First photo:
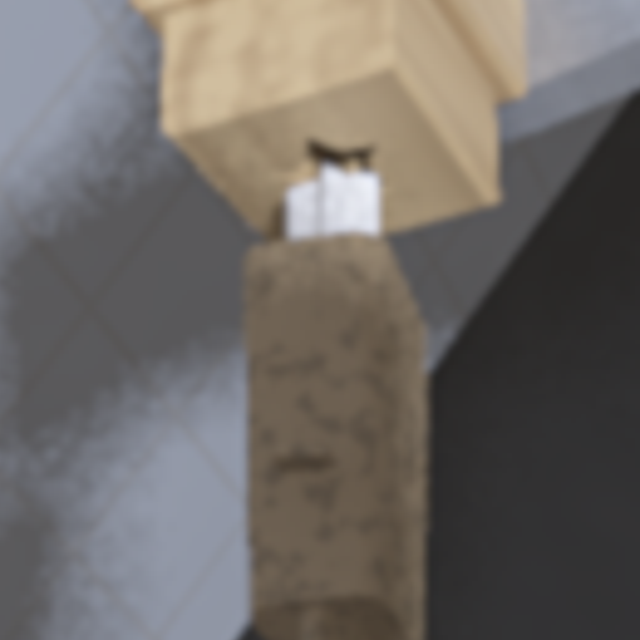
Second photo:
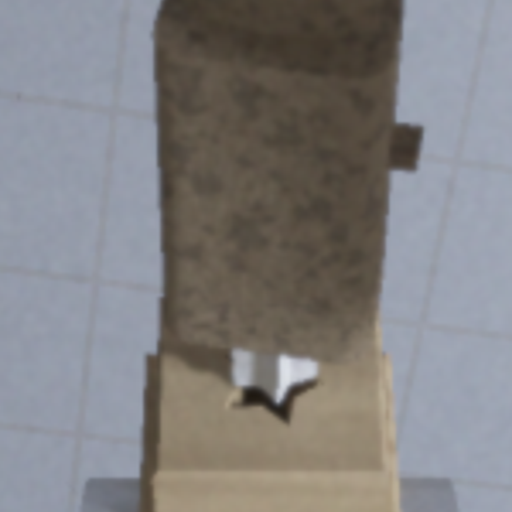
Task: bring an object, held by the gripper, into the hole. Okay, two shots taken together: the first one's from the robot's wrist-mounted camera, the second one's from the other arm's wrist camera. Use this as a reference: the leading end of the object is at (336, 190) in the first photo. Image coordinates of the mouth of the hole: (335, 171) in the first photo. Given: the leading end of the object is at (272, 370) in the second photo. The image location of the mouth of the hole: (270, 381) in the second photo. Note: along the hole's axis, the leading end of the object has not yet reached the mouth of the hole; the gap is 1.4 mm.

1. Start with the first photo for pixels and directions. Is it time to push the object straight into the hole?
Not yet. Turn the object 11° anticlockwise, as seen from its tail end. Then guide it straight in.
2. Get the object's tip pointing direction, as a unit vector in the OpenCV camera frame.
[-0.01, -0.94, 0.34]
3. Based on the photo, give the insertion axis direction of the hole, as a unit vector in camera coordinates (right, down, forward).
[-0.01, -0.94, 0.34]
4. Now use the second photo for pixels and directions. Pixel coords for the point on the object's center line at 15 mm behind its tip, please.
(276, 205)
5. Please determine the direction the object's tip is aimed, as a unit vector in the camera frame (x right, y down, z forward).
[0.00, 0.49, 0.87]
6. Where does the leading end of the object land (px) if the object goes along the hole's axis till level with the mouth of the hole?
(272, 383)
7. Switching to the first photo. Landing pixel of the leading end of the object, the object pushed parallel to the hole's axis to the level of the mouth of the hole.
(336, 169)
